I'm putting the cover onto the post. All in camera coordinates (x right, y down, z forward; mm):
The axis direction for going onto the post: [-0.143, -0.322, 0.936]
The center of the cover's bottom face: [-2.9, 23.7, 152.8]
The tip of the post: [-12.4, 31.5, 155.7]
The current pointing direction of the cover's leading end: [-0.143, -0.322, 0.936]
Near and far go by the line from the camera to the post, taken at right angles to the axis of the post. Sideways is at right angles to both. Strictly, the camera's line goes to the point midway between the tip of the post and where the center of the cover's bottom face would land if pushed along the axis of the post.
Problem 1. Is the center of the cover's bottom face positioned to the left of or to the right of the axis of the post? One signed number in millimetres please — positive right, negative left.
11
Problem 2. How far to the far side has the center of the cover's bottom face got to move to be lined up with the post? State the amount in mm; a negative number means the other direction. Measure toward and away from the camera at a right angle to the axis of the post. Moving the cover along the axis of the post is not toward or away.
7
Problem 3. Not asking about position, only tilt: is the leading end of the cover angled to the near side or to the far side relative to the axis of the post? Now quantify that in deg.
0°
